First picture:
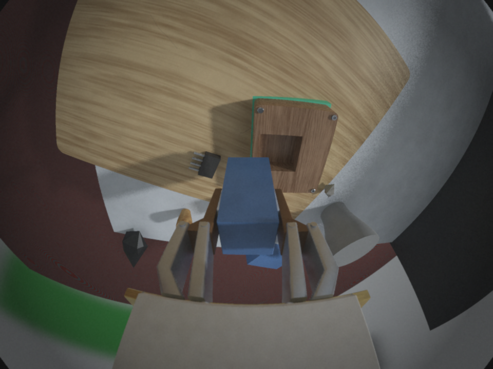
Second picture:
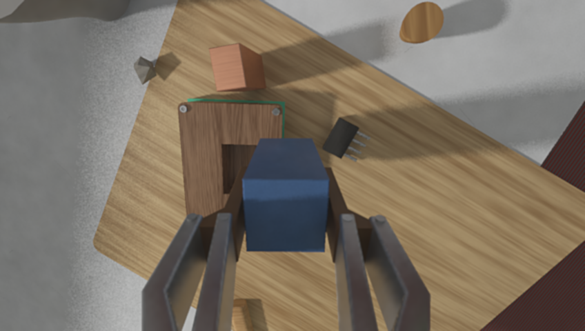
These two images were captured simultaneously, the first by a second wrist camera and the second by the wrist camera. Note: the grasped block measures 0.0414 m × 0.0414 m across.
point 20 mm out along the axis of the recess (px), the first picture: (281, 163)
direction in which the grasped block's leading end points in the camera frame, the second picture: [0.01, -0.31, 0.95]
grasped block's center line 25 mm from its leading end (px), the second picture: (285, 173)
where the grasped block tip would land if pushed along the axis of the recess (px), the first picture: (248, 163)
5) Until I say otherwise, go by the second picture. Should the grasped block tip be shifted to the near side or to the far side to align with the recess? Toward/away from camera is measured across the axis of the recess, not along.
far side
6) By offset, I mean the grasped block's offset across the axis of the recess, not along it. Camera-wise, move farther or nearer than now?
Farther
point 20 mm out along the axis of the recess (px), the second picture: (245, 177)
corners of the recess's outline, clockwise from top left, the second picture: (221, 143), (275, 145), (274, 195), (223, 194)
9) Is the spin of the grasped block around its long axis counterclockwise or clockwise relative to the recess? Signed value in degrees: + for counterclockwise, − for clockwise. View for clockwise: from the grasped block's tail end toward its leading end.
2
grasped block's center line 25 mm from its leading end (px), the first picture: (248, 188)
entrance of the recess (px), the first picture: (278, 154)
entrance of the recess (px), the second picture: (248, 170)
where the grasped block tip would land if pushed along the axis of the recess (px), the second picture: (286, 156)
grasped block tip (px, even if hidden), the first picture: (248, 173)
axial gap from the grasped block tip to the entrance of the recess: 20 mm
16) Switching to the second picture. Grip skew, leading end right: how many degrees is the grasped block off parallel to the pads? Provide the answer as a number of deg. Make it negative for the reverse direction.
0
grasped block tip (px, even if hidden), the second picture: (286, 162)
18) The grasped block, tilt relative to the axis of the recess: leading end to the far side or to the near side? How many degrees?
near side, 3°
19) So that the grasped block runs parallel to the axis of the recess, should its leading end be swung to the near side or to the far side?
far side
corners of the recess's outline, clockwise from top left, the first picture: (258, 133), (302, 136), (295, 171), (256, 170)
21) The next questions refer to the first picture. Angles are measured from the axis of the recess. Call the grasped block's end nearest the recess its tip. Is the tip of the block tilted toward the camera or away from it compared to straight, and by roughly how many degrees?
Away from the camera, 3°
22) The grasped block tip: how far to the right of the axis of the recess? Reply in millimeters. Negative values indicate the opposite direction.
-36
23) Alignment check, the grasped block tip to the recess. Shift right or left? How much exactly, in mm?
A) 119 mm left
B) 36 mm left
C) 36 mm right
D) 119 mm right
C
